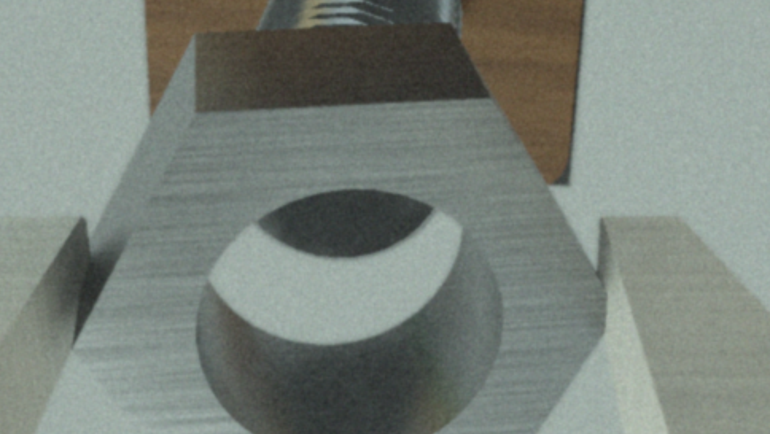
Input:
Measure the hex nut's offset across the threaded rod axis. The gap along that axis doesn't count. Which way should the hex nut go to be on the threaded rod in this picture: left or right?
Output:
left
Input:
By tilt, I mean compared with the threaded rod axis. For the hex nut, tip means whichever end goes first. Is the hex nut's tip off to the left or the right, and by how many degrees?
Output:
The left, 10°
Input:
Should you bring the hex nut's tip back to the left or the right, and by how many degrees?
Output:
The right, 10°
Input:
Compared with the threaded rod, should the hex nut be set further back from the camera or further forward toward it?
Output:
Further forward
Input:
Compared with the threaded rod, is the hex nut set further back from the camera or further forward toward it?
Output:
Further back
